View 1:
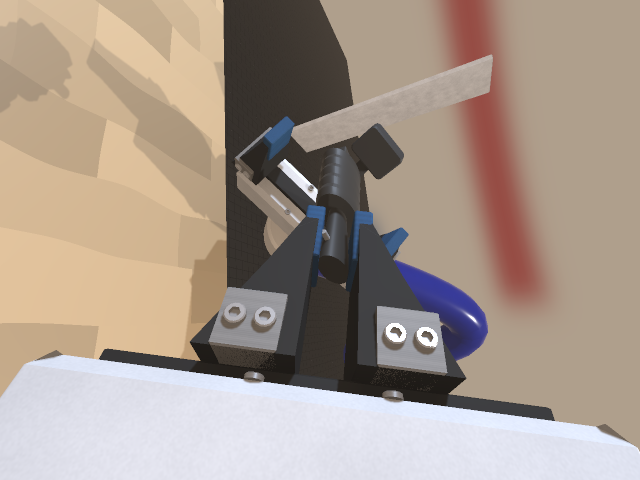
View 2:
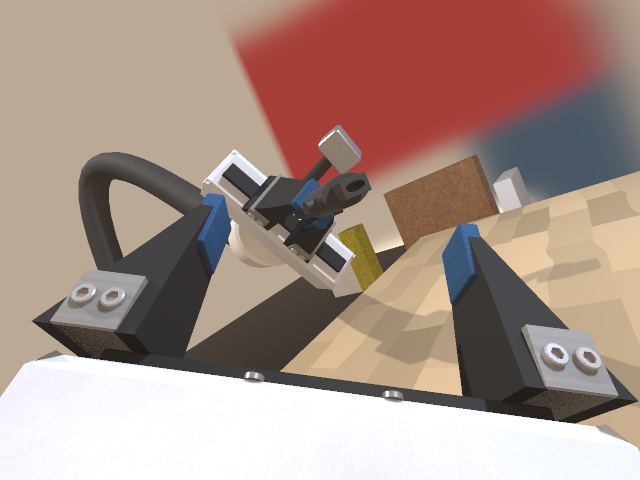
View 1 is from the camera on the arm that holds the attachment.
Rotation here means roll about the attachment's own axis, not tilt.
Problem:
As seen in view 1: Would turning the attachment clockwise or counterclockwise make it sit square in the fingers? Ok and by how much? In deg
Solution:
Clockwise, 27°

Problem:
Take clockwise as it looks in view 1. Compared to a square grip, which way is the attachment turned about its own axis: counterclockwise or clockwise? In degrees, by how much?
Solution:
Counterclockwise, 27°
